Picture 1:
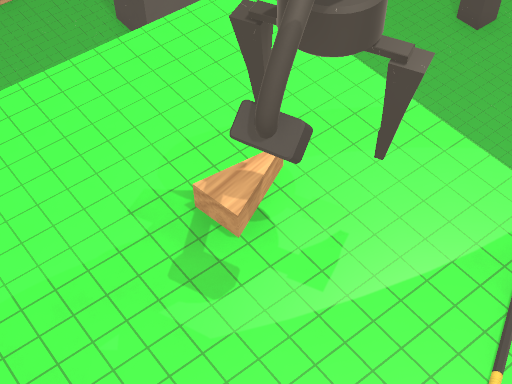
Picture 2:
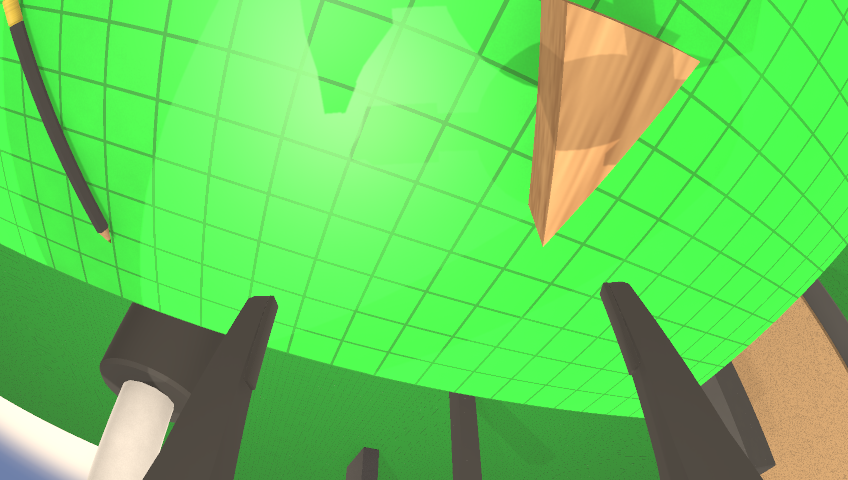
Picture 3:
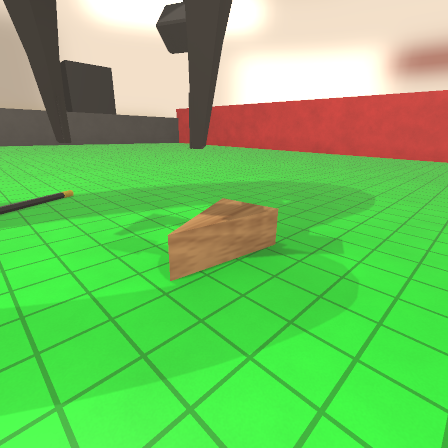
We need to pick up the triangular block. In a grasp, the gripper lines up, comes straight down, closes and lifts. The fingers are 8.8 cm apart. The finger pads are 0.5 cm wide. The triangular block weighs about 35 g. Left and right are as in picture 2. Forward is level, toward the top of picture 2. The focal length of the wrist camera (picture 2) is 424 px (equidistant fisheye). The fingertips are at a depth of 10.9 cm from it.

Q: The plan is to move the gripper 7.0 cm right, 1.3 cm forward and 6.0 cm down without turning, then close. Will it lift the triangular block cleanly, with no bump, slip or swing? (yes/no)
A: yes
